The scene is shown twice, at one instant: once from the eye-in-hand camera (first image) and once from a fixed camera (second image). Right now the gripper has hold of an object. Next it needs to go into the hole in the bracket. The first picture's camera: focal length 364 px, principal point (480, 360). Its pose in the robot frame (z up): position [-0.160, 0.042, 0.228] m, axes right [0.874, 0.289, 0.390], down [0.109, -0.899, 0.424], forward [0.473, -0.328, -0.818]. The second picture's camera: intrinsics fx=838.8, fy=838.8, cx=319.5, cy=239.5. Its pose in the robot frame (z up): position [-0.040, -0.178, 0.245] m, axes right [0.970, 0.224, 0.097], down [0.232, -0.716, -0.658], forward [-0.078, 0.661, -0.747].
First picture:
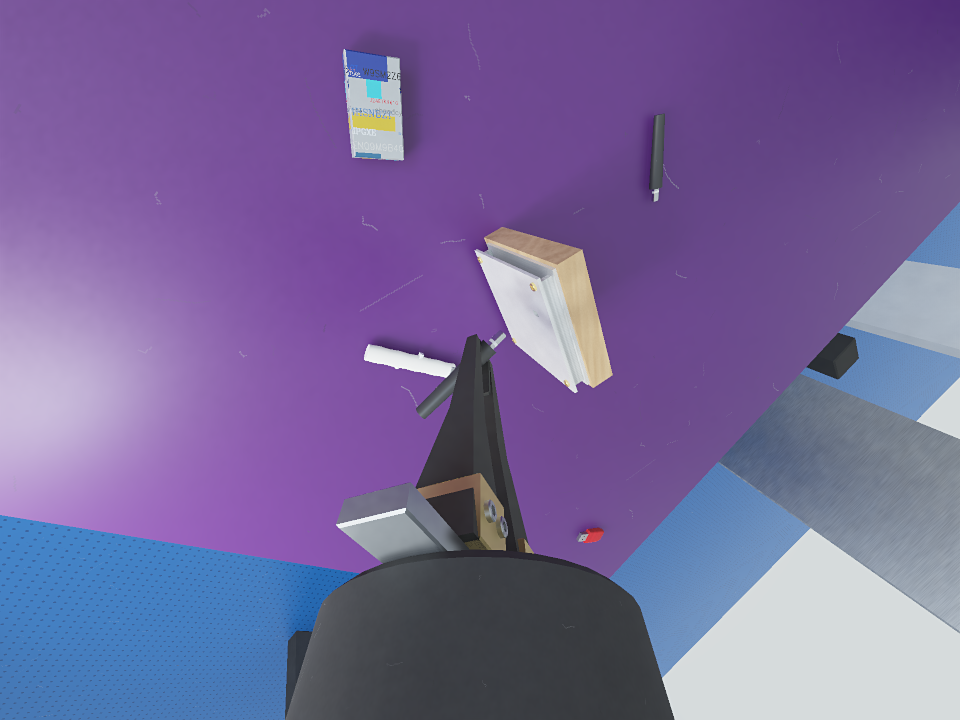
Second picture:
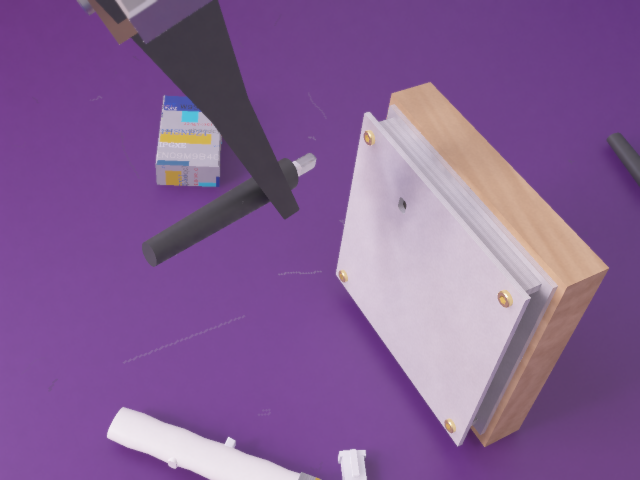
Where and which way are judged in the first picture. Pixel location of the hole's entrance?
(535, 313)

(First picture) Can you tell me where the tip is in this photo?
(503, 332)

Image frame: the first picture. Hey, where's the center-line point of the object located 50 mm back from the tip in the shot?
(431, 403)

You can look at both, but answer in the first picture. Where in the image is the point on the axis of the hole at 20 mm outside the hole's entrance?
(506, 331)

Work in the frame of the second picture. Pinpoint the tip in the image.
(312, 159)

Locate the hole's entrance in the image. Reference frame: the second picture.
(402, 205)

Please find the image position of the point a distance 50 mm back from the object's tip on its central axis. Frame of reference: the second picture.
(172, 241)

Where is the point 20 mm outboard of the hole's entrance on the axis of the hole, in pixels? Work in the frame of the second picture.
(347, 225)

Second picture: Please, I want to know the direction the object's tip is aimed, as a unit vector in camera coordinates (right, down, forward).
[0.72, -0.47, 0.52]

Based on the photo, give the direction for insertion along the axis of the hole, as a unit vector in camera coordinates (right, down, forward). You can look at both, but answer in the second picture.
[0.87, -0.31, 0.39]

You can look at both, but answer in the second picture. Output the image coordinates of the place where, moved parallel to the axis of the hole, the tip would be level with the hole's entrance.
(390, 134)

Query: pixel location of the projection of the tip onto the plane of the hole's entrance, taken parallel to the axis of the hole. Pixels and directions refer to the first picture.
(547, 305)

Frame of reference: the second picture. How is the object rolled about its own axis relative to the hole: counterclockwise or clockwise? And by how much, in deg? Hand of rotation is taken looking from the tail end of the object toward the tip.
Unclear from this view: somewhere between 28.0° clockwise and 2.0° counterclockwise. A closer look or another angle would help.

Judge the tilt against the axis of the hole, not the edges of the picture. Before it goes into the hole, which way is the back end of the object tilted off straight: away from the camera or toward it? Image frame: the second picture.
The back end is tilted 9.6° toward the camera.

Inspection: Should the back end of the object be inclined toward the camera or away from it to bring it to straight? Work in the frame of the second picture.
The back end should be inclined 9.6° away from the camera.

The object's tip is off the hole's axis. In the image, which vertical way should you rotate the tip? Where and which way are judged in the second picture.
Down

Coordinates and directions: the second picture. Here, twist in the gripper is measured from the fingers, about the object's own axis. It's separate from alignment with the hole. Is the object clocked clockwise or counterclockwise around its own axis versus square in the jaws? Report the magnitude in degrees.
Can't tell exactly from this view: probably between 14.0° clockwise and 15.0° counterclockwise. A closer look or another angle would help.

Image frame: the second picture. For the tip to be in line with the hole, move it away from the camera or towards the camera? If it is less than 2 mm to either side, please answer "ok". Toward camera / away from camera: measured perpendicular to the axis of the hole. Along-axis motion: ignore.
Away

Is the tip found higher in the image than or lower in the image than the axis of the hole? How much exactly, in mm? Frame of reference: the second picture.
Higher, 21.6 mm

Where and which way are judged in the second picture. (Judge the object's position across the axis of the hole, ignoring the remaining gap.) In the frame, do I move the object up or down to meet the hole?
down
